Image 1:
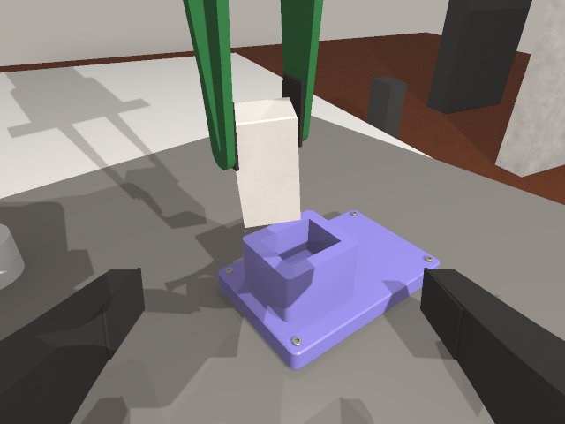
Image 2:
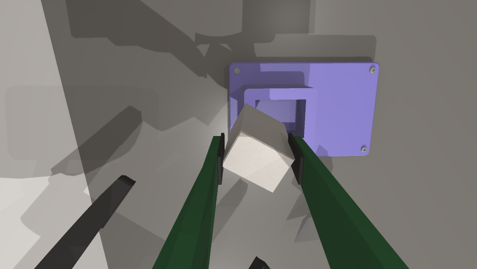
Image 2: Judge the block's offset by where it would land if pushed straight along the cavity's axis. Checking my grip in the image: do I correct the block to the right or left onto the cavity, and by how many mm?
Right, 17.5 mm

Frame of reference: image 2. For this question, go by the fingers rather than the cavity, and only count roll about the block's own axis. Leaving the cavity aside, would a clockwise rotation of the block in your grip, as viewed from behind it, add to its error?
Yes

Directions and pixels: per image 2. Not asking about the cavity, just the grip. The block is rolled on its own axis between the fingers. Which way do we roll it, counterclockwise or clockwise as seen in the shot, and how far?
Counterclockwise, 28°

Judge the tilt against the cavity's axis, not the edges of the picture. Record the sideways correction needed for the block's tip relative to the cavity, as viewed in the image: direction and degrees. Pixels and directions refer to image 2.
Left, 7°

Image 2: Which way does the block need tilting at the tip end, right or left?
Left

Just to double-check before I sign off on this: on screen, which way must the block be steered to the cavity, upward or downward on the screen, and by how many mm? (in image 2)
Downward, 1.0 mm

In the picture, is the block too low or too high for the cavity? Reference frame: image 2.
It's too high in the picture.

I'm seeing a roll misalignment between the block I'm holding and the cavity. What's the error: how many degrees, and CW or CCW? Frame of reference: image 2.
28° CW

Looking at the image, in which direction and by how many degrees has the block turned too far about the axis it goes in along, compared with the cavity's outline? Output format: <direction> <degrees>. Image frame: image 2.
clockwise 28

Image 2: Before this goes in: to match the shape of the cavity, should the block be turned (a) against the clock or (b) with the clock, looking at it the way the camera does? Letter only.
a

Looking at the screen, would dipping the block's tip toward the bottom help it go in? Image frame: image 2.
Yes

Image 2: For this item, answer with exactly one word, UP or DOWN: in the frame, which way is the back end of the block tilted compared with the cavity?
DOWN

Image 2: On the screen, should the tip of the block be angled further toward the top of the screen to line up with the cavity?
No
